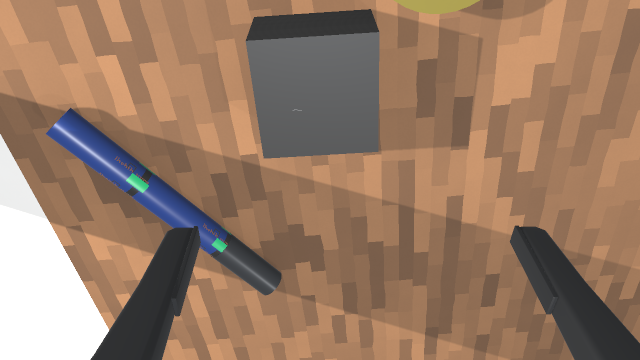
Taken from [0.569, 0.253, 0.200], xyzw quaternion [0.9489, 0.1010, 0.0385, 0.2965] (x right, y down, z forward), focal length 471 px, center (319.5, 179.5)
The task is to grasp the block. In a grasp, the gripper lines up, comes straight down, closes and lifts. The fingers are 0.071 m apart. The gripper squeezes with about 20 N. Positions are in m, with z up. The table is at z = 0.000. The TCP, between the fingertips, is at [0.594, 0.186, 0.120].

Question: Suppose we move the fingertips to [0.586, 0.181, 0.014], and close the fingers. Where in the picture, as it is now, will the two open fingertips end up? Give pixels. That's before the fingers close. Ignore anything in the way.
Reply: [229, 69] and [400, 69]

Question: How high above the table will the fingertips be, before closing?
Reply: 0.014 m

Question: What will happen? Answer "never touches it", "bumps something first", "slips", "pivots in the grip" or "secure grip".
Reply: secure grip

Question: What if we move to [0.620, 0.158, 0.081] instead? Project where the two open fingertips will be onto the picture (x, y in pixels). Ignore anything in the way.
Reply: [294, 232] and [506, 231]

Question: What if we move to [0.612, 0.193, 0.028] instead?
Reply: [296, 68] and [481, 69]
